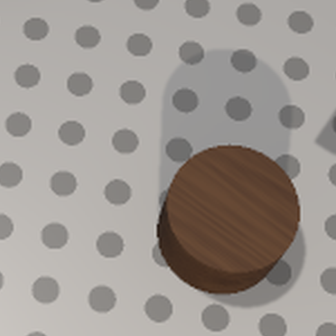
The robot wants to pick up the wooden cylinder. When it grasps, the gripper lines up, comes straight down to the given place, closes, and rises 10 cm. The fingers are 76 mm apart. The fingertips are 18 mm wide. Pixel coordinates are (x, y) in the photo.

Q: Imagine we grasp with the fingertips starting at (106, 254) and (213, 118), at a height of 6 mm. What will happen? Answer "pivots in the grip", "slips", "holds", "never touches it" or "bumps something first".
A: slips
